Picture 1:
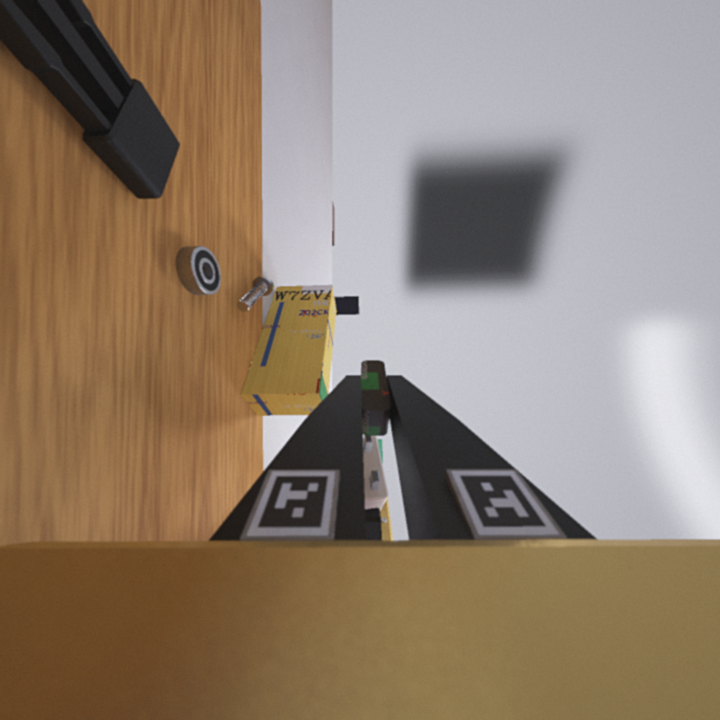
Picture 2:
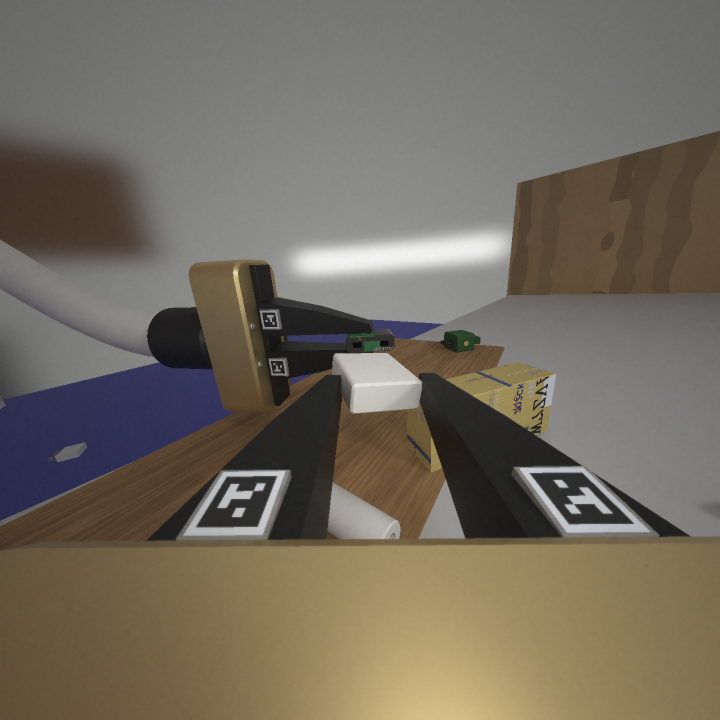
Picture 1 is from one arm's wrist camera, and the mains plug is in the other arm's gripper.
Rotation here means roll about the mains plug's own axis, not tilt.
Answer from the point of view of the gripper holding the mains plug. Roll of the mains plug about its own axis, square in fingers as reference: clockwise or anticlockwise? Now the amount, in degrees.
Clockwise, 7°

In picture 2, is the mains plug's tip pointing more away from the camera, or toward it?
Away
